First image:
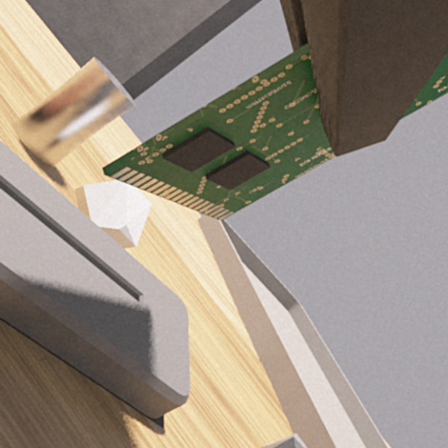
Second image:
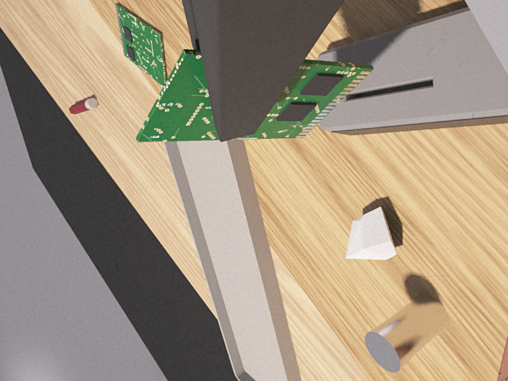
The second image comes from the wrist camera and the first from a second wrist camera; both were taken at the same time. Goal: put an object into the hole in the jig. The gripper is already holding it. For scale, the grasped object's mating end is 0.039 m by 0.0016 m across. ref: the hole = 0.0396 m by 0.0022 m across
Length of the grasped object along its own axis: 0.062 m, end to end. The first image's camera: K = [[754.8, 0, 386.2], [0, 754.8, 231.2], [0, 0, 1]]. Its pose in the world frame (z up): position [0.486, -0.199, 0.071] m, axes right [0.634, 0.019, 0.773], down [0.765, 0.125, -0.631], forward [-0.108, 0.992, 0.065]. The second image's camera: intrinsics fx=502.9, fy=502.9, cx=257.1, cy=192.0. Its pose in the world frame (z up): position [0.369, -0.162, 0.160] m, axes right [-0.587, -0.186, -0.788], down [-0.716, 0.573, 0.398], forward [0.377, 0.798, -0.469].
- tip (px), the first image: [167, 197]
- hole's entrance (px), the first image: [76, 244]
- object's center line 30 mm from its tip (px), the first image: [294, 124]
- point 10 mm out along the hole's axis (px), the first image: [117, 220]
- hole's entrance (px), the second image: [384, 90]
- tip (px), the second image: [335, 104]
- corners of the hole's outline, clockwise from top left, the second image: [344, 94], [431, 78], [432, 85], [344, 100]
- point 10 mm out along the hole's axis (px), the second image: [362, 90]
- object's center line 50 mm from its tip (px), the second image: [198, 101]
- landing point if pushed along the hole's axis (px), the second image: [376, 104]
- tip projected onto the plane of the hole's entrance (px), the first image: [90, 240]

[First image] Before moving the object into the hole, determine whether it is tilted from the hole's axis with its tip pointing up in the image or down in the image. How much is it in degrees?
down, 1°

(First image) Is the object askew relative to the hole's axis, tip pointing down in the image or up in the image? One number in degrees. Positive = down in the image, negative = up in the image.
1

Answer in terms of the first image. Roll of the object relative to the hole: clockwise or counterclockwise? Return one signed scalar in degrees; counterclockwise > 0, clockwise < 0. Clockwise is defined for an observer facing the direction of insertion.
29

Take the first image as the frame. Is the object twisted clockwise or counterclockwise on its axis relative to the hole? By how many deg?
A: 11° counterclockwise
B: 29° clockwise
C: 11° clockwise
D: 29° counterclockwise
D

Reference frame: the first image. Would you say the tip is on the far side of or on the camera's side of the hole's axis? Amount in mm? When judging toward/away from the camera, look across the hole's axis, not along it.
far side, 5.5 mm

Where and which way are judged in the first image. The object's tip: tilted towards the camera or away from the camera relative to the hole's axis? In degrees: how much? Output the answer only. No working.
away, 2°
